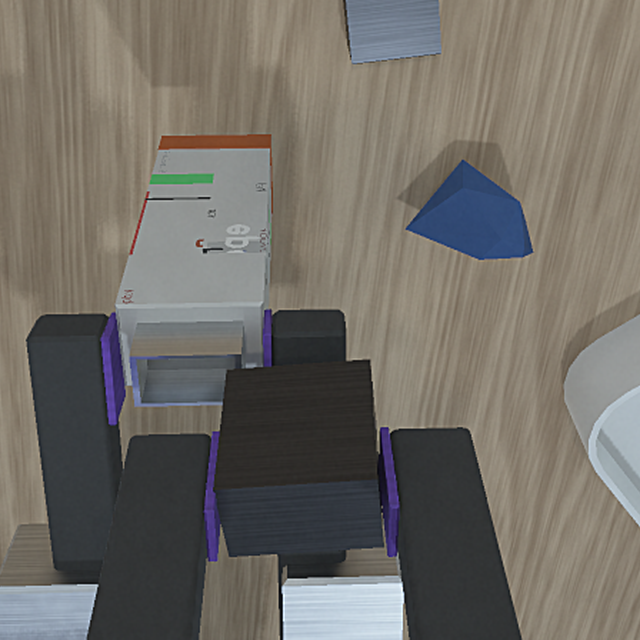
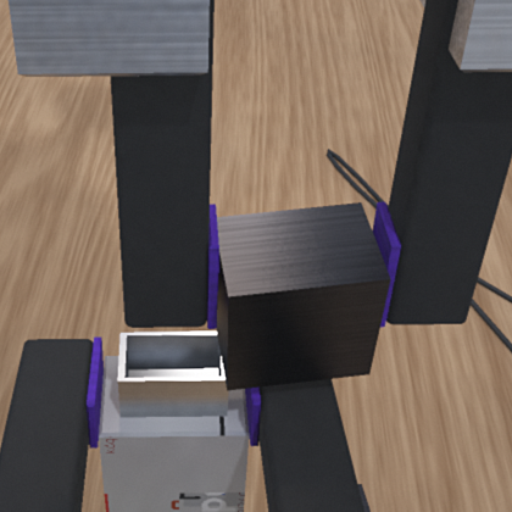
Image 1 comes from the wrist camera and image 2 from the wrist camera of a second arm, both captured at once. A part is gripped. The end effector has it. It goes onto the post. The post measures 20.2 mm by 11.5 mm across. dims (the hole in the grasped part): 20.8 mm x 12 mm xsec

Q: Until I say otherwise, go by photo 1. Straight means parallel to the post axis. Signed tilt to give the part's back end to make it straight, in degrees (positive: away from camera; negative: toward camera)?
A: -6.6°
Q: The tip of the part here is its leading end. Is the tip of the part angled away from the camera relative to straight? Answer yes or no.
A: no
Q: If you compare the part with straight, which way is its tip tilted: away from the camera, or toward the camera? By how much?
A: Toward the camera, 6.6 degrees
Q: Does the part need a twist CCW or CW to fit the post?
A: It needs a 5.5° twist CW.
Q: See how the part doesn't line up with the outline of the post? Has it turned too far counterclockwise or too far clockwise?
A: counterclockwise
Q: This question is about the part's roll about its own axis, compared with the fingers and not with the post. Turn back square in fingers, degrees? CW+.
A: +5.6°
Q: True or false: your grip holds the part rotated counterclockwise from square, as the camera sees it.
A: True
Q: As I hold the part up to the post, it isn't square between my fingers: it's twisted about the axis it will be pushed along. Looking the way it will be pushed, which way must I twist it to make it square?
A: Clockwise
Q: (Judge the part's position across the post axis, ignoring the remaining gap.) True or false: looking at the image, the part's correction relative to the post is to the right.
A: False
